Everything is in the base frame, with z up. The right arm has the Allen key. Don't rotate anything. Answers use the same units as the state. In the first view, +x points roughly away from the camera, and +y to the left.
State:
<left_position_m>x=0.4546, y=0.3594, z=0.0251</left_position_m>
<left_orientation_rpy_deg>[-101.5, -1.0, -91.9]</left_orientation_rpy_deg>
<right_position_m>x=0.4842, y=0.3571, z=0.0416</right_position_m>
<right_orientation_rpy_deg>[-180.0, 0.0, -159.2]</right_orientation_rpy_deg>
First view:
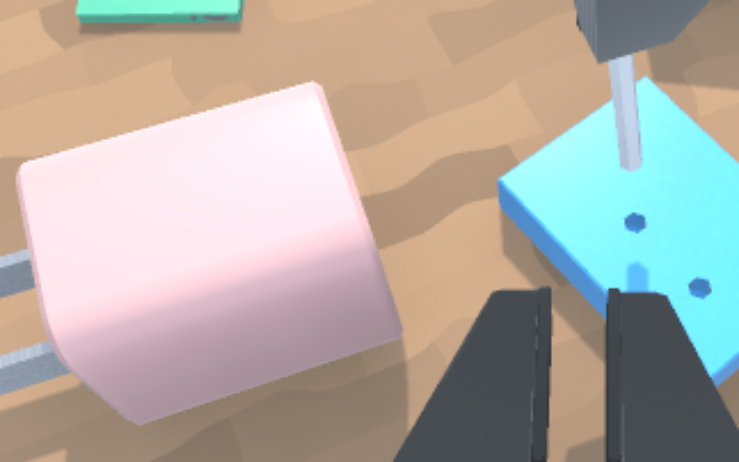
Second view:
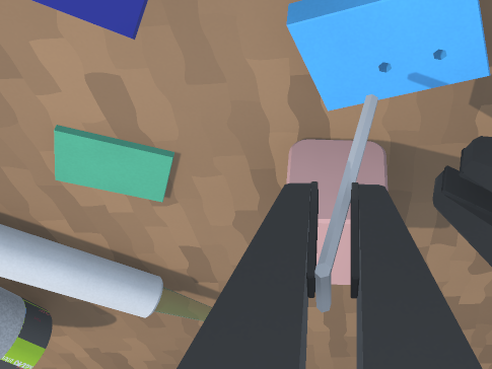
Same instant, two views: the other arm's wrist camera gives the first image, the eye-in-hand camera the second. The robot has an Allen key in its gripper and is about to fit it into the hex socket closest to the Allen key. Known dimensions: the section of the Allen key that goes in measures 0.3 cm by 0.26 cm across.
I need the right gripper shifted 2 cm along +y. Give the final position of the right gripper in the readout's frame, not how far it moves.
x=0.4842, y=0.3771, z=0.0416

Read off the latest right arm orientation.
[-180.0, 0.0, -159.2]

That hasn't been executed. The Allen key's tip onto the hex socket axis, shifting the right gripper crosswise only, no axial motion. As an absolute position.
x=0.4813, y=0.3560, z=0.0416
